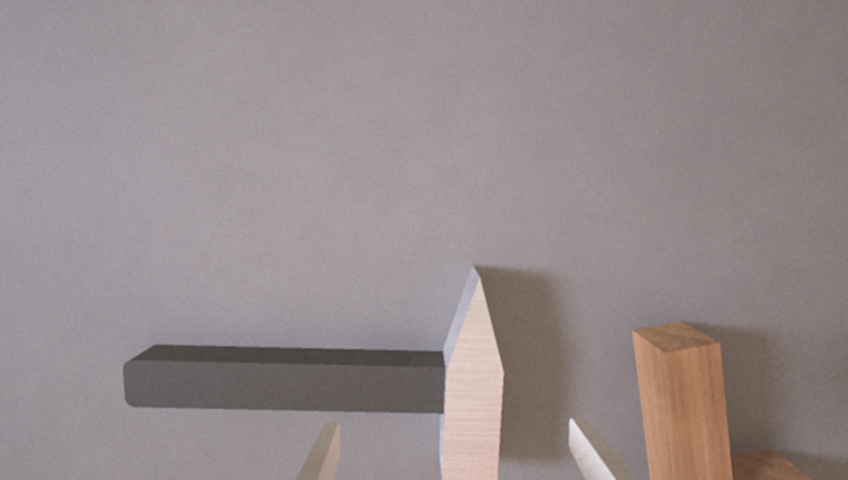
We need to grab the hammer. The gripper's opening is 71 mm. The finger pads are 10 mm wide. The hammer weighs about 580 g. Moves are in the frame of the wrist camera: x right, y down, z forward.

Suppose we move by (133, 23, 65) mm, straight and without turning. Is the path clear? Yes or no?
Yes
